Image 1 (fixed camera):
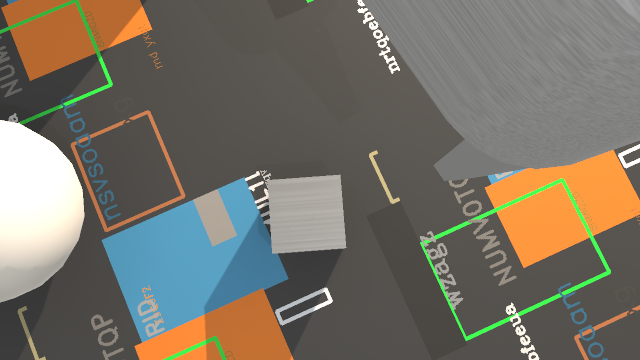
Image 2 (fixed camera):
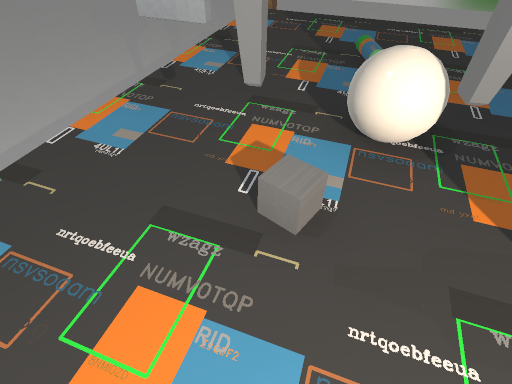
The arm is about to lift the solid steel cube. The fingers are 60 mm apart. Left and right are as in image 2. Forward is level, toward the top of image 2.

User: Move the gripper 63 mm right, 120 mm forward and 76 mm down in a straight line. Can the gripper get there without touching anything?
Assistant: No
